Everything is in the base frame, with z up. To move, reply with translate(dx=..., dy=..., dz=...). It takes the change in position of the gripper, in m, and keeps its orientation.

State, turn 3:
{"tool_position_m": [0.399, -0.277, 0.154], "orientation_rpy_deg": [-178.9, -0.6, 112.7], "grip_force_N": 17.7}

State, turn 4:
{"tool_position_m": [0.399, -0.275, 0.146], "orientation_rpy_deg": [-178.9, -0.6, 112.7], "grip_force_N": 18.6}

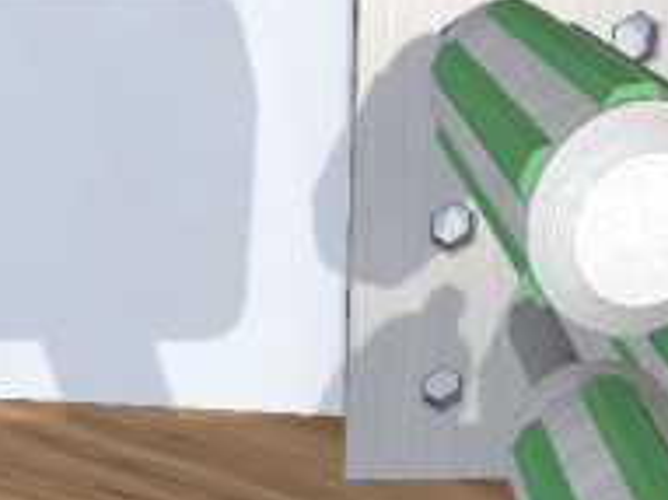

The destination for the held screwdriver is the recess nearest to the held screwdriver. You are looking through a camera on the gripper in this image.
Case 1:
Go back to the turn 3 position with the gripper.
translate(dx=0.000, dy=-0.002, dz=0.008)
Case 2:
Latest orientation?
[-178.9, -0.6, 112.7]
